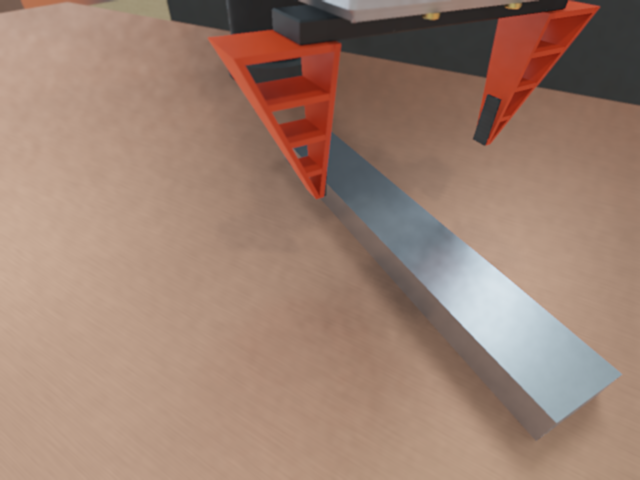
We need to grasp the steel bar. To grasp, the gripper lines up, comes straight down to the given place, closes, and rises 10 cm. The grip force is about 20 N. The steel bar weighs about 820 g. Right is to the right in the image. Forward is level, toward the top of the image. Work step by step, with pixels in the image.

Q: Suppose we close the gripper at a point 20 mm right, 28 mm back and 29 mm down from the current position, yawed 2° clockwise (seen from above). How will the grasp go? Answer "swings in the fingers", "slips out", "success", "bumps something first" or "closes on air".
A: Open fingertips: (368, 291) and (522, 229)
Their height above the table: 18 mm
Way in: clear.
Between the pads: nothing. They close 3 mm short of it.
Answer: closes on air
